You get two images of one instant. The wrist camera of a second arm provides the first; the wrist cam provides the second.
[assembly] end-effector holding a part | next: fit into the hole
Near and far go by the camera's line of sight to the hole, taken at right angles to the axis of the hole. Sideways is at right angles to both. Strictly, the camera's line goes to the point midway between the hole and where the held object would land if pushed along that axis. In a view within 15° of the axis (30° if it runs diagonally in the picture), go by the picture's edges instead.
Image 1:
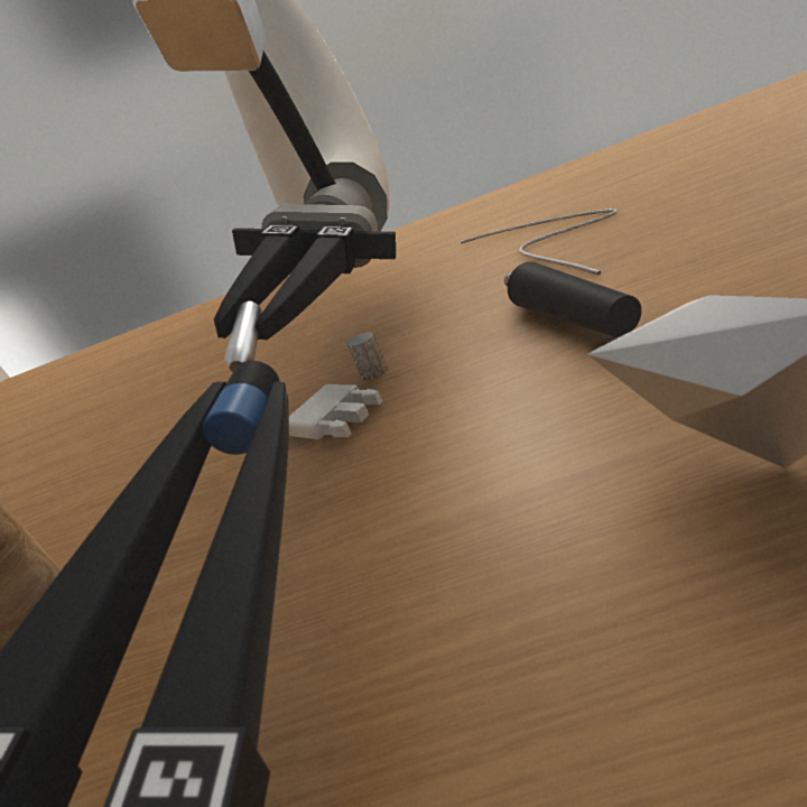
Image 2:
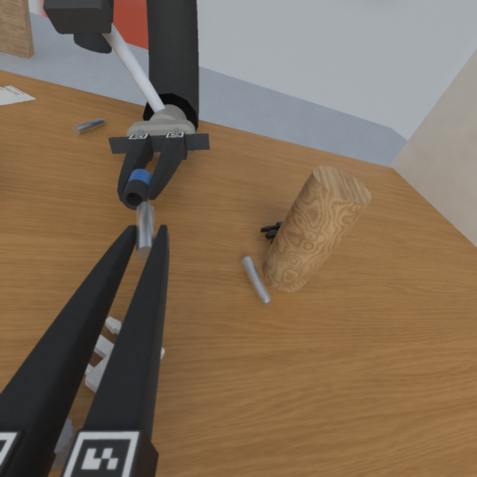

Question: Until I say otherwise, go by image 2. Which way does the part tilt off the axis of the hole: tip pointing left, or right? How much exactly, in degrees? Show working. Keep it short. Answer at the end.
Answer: Tip at [145, 204]
30 mm back along its center line: [146, 233]
If it were straight, that would be at [136, 235]
The difference has a component of 8.8 px right
At about 1.97 px/mm, that's 8.8 / 1.97 = 4.5 mm
Its tail end leans asin(4.5 / 30) = 9° that way, so its tip points left
So: left, 9 deg
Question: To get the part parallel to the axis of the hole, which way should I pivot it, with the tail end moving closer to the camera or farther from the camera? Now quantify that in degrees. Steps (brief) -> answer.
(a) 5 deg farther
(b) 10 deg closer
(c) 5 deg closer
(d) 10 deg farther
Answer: Tip at [145, 204]
30 mm back along its center line: [146, 233]
If it were straight, that would be at [136, 235]
The difference has a component of 3.4 px closer to the camera
At about 1.44 px/mm, that's 3.4 / 1.44 = 2.4 mm
Its tail end leans asin(2.4 / 30) = 5° that way, so its tip points farther from the camera
So: a
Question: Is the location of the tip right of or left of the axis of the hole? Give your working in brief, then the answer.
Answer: Tip at [145, 204], hole at [134, 200]
Gap along the axis ≈ 7.5 mm
Pushed straight in, it lands at [147, 198]
Its miss has a component of 11.7 px right
Scale that way ≈ 1.69 px/mm
Offset = 11.7 / 1.69 = 6.9 mm
So: right
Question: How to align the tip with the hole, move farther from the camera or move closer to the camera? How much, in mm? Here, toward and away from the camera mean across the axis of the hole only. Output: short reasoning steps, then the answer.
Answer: Image 2: tip at [145, 204], hole at [134, 200]
Image 1: tip at [237, 367], hole at [256, 381]
Let g be the gap along the axis, d the offset away from image 2's camera, and s the offset to the right in image 2
s ≈ 7.0 mm
In image 2 it looks 0.3 mm out along the axis: 0.56 g + 0.83 d - 0.03 s = 0.3
In image 1 it looks 1.5 mm out along the axis: 0.58 g - 0.43 d - 0.69 s = 1.5
Solving: g = 7.6 mm, d = -4.5 mm
So: farther, 4.5 mm
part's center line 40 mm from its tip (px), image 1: [248, 319]
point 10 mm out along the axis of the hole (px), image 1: [263, 365]
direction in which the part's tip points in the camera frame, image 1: [0.17, 0.55, -0.82]
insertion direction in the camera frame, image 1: [0.00, 0.56, -0.83]
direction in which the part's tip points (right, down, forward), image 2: [-0.26, -0.61, 0.75]
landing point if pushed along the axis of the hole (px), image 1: [230, 378]
